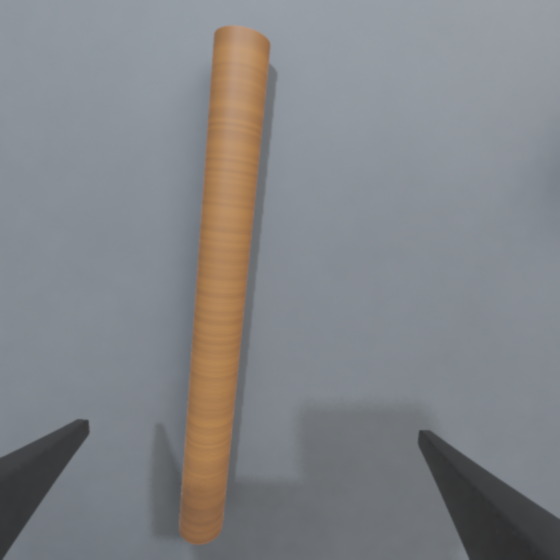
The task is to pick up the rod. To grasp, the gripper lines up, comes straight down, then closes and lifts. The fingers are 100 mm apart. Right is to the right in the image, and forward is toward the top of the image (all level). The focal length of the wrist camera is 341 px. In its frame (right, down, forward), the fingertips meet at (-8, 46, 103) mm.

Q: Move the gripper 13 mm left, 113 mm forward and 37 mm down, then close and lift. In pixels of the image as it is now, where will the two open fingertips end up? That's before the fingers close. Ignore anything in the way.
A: (78, 71) and (365, 77)

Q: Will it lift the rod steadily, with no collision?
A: Yes.

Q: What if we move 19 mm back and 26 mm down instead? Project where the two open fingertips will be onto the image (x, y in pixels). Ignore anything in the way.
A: (132, 429) and (388, 437)

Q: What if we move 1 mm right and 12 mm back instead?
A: (96, 462) and (417, 473)

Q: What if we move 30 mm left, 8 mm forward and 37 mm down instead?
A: (66, 352) and (310, 359)

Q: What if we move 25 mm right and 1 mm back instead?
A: (172, 430) and (502, 440)

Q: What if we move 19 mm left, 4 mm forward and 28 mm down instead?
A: (79, 371) and (339, 379)
